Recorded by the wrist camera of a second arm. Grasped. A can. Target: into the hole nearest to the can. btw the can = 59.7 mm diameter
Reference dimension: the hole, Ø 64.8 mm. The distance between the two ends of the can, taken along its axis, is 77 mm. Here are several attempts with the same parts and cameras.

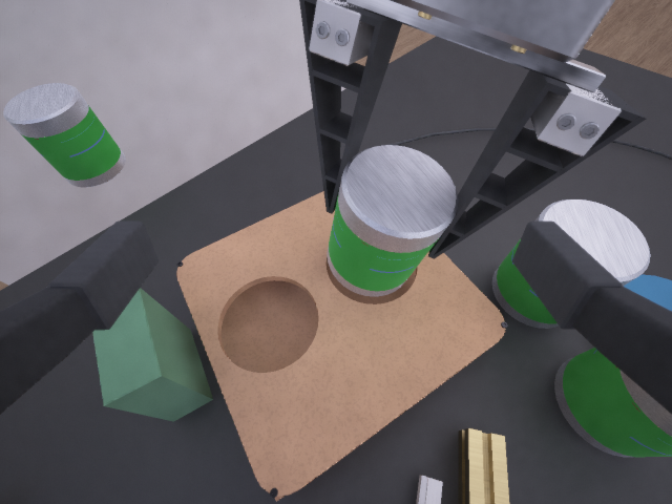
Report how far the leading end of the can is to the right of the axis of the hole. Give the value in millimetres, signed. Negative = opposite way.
-2
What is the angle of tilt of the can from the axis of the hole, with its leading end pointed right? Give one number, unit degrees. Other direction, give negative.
-9
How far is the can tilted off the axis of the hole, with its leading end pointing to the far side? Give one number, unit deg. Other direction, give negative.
2
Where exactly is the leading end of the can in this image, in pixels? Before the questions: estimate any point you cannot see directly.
[369, 257]

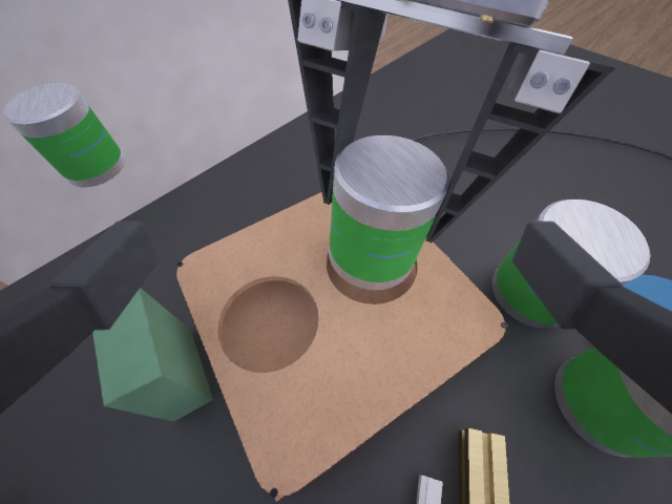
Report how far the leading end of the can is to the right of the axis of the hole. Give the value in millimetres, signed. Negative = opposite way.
-1
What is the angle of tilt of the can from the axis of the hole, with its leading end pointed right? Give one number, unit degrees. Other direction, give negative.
-4
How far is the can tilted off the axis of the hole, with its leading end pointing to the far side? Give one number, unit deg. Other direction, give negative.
-4
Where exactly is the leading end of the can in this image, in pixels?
[370, 254]

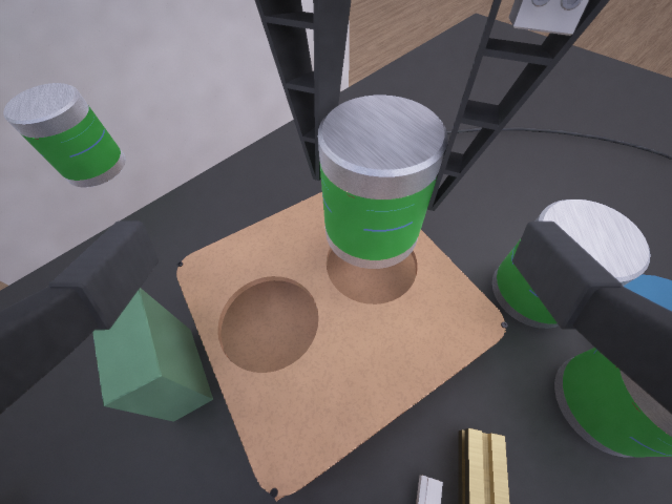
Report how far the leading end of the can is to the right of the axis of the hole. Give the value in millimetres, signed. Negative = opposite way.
-3
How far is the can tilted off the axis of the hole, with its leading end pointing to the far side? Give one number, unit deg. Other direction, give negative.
-1
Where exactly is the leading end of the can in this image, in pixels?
[371, 231]

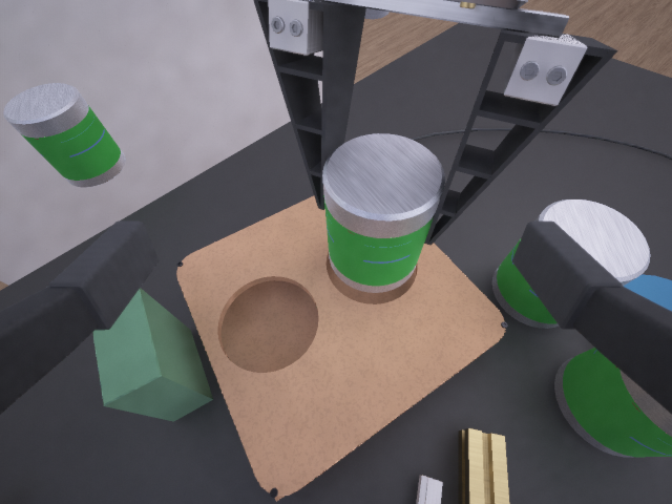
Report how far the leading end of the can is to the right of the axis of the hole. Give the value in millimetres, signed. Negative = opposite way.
0
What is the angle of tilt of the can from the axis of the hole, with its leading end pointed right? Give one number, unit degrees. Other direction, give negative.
0
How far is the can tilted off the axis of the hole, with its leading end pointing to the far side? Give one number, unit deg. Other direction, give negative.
0
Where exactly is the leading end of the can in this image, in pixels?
[372, 254]

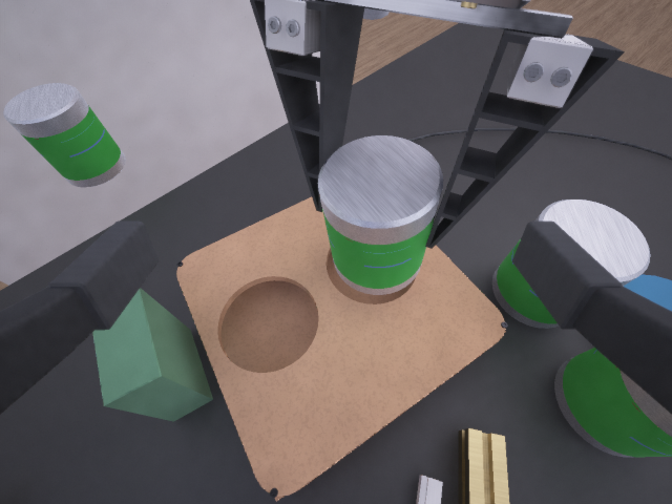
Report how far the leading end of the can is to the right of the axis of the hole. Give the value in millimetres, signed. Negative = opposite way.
3
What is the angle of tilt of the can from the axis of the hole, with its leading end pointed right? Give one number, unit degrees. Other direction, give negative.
4
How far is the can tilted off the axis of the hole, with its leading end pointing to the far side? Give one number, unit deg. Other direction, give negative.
3
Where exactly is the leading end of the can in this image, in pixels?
[376, 255]

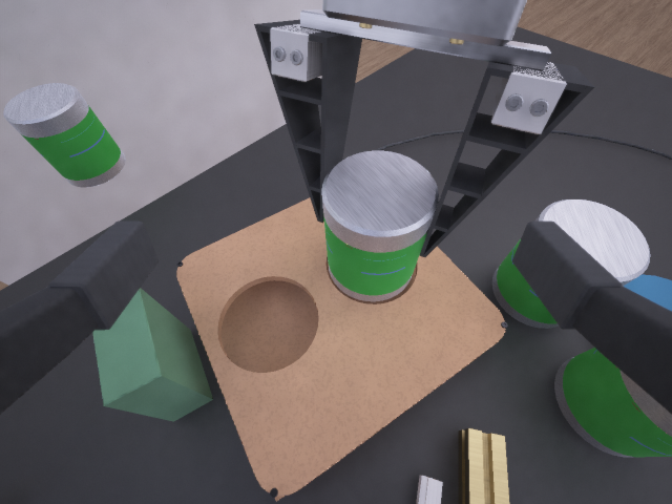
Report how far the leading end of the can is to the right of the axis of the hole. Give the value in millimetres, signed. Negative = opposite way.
-1
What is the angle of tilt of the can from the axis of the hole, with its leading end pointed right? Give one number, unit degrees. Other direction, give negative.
0
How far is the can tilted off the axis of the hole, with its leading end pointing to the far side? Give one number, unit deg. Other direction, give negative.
0
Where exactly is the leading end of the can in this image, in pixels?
[370, 264]

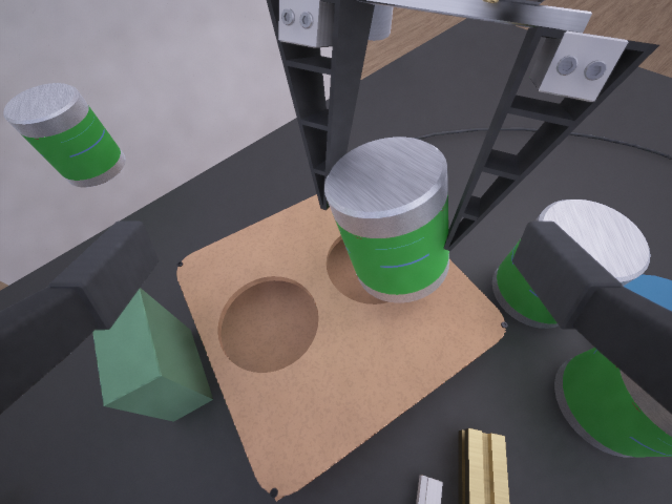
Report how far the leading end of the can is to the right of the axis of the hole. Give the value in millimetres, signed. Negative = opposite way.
20
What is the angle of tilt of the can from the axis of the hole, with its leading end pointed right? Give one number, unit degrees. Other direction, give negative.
16
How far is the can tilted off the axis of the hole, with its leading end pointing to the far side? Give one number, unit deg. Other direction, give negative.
-3
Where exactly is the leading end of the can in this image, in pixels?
[401, 264]
